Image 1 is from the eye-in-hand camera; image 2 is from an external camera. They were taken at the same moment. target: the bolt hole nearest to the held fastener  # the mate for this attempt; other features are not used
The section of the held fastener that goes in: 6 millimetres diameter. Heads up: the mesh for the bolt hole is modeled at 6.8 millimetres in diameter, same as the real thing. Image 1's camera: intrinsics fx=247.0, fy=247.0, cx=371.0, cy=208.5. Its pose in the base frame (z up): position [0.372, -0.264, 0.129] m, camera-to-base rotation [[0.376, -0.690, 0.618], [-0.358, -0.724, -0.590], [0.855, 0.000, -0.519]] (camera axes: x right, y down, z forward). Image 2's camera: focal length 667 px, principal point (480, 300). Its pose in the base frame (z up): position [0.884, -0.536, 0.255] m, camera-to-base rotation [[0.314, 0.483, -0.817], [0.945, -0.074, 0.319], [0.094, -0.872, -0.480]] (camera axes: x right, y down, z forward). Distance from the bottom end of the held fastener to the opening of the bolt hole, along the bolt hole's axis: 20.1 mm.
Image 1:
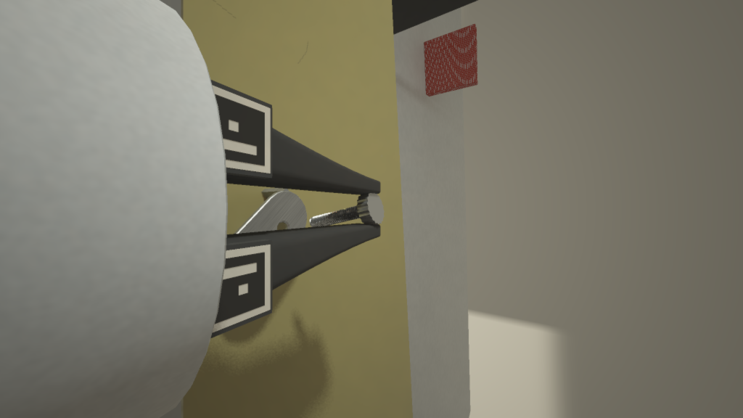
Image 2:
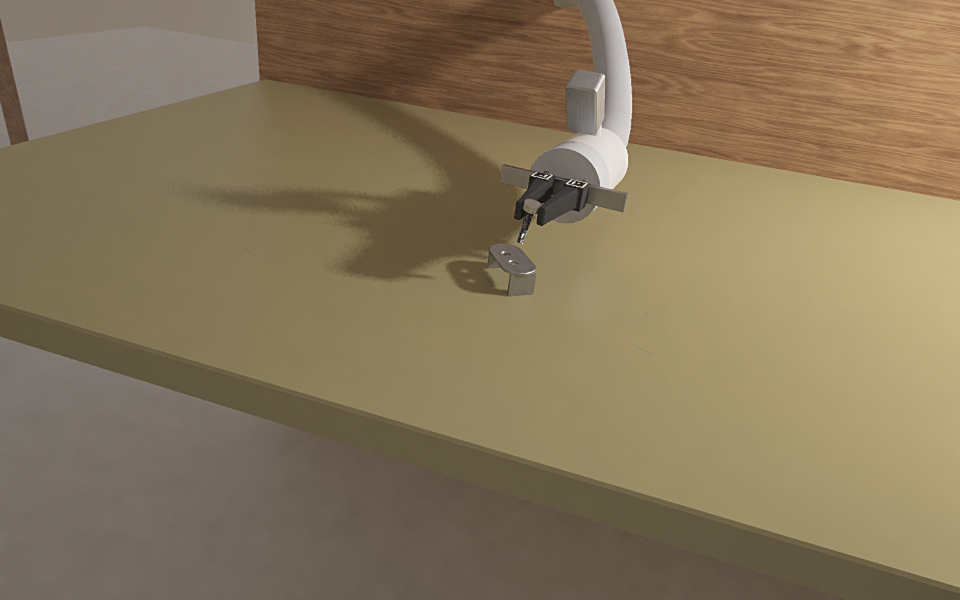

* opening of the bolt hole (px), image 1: (283, 228)
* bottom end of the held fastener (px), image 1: (313, 222)
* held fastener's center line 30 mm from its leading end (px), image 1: (364, 210)
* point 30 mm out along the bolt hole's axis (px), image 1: (326, 231)
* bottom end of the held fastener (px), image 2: (519, 241)
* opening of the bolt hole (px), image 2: (513, 262)
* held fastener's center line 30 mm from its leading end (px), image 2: (531, 210)
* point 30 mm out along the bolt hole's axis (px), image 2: (517, 228)
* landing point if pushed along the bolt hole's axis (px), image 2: (516, 264)
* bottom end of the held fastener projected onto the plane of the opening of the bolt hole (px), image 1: (286, 221)

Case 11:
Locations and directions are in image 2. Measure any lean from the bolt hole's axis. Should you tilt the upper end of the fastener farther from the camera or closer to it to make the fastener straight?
farther

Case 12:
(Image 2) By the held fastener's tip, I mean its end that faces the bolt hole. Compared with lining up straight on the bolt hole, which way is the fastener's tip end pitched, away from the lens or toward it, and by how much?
Away from the lens, 6°

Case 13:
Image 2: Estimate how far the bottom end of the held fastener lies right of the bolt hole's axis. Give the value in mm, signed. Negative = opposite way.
3

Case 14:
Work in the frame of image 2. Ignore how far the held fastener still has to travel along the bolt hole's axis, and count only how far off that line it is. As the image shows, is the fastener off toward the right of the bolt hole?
Yes

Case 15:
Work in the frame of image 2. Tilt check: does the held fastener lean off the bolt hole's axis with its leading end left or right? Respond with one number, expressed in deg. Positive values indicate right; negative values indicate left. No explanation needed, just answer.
-11

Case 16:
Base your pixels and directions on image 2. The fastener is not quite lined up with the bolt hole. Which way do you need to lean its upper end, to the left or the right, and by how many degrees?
To the left, 11°

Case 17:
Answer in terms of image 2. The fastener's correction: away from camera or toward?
Away from the camera.

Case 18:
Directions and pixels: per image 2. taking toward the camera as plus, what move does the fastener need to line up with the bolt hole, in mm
-3 mm

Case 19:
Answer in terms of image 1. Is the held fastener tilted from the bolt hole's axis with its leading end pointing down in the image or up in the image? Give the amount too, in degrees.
down, 12°

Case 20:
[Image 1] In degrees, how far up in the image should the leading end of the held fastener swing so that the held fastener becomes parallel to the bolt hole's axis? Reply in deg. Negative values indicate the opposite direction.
12
